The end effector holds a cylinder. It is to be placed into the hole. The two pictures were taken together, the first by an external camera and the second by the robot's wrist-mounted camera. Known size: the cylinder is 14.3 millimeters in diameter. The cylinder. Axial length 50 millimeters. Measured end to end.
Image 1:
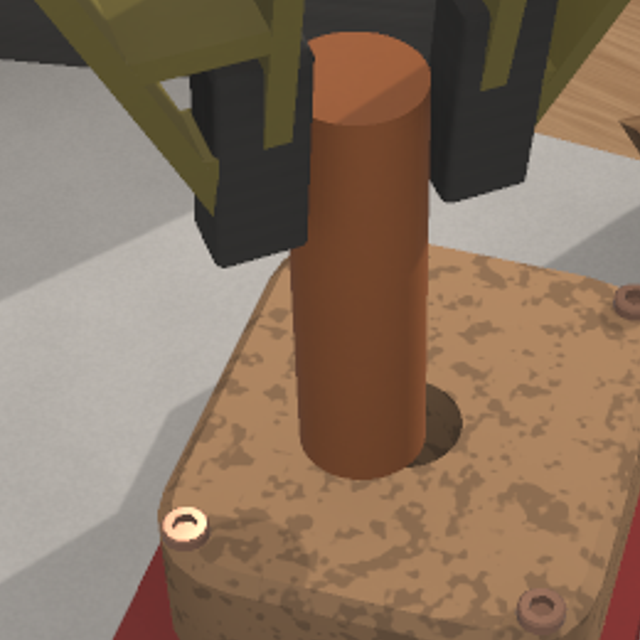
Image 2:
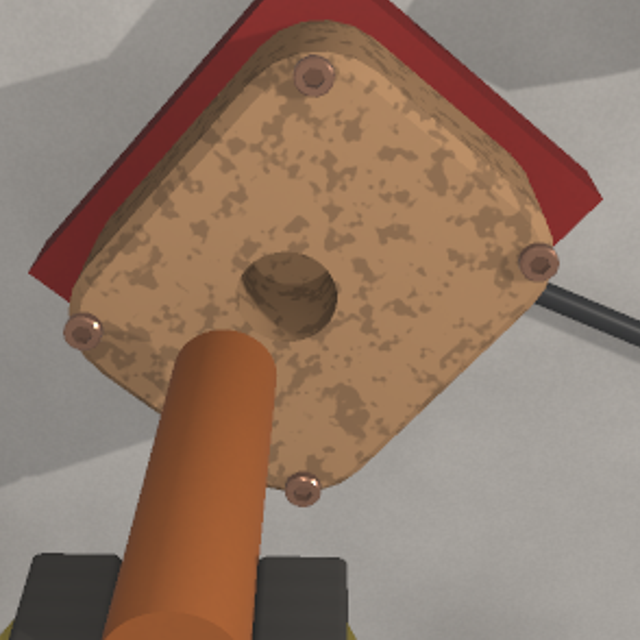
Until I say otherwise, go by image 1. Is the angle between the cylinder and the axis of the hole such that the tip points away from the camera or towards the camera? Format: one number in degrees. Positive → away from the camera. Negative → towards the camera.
0.0
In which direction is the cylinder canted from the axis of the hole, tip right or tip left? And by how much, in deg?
0.0 degrees
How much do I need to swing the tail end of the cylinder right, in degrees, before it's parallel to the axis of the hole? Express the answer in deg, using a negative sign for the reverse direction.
0.0
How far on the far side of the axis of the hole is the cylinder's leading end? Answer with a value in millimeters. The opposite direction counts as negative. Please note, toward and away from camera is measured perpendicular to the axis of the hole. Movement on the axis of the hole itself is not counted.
-10
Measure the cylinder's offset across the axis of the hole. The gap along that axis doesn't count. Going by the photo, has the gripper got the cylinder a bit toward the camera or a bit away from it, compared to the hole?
A bit toward the camera, 10 mm.
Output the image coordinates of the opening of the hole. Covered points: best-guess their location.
(402,422)
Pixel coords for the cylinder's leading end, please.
(362,432)
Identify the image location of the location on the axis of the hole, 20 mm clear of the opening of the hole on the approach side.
(402,304)
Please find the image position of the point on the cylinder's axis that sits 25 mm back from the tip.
(359,272)
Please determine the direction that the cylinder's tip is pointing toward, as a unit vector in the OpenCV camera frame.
[-0.05, 0.67, 0.74]
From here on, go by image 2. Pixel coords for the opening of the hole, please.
(286,297)
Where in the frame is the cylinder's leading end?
(225,375)
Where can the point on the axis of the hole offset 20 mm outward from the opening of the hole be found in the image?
(279,374)
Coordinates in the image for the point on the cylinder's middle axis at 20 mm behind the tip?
(208,467)
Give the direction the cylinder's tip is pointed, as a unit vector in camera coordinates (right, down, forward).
[0.01, -0.33, 0.94]
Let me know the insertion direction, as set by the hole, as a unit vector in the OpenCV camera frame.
[0.01, -0.33, 0.94]
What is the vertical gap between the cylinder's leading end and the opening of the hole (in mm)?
9
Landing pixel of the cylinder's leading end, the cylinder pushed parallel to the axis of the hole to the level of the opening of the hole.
(231,340)
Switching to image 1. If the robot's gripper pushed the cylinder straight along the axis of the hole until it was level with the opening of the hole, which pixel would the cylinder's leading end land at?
(363,484)
